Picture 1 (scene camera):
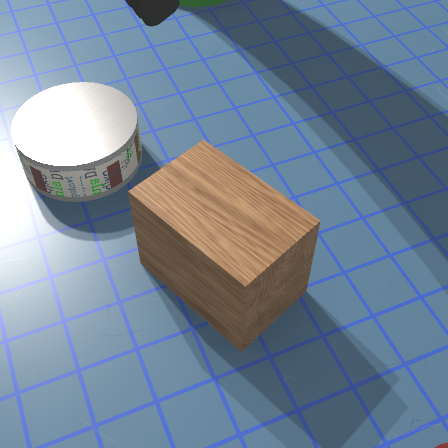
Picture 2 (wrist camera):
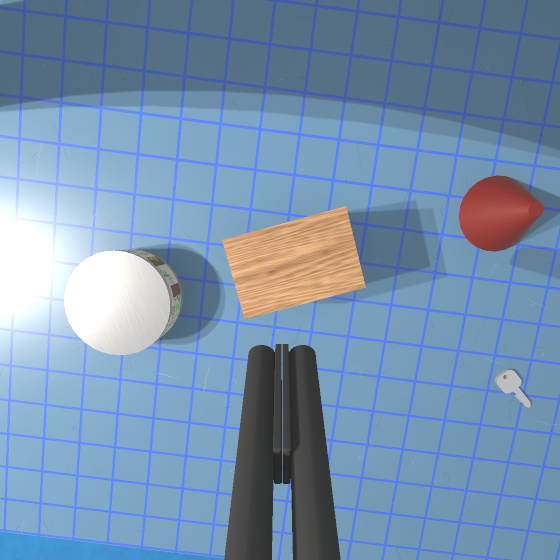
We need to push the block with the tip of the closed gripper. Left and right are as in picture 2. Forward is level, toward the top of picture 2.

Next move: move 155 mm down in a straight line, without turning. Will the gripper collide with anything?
Yes.
